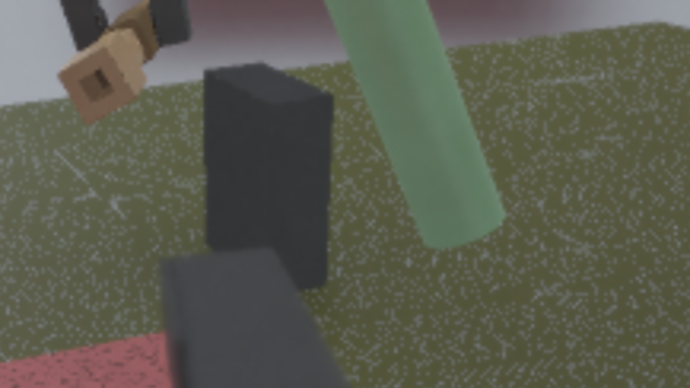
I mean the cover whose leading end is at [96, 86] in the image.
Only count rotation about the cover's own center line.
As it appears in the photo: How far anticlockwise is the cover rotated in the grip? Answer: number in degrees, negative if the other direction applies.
+16
